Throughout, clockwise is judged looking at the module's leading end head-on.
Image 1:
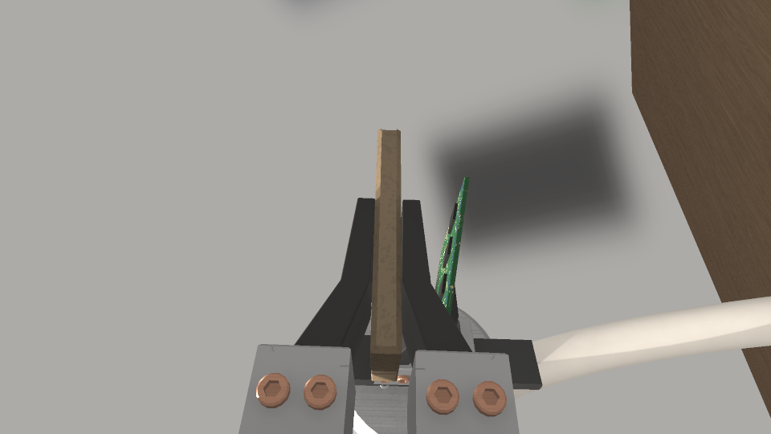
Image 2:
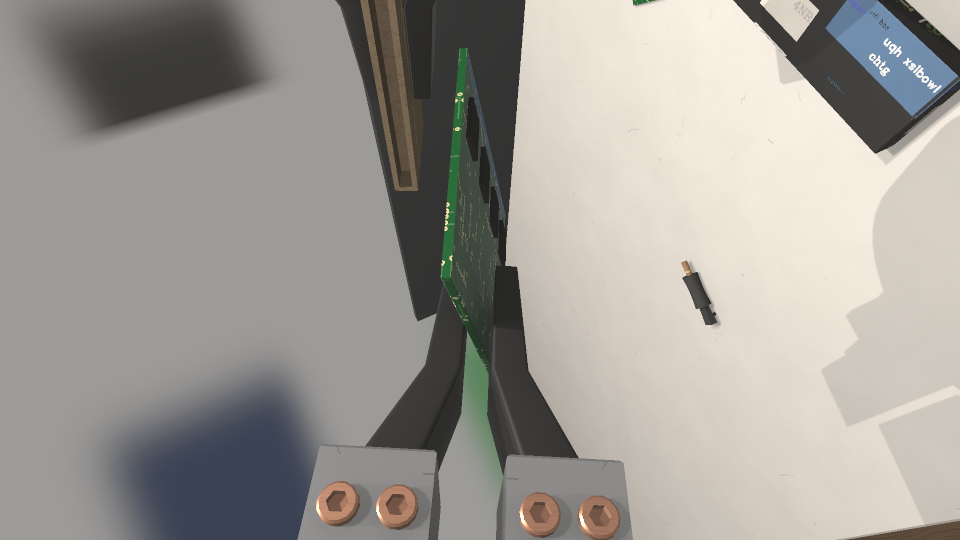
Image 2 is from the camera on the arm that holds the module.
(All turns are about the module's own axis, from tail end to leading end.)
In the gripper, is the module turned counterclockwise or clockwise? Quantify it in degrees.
11.2° clockwise
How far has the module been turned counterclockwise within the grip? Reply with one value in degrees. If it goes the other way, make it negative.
-11.2
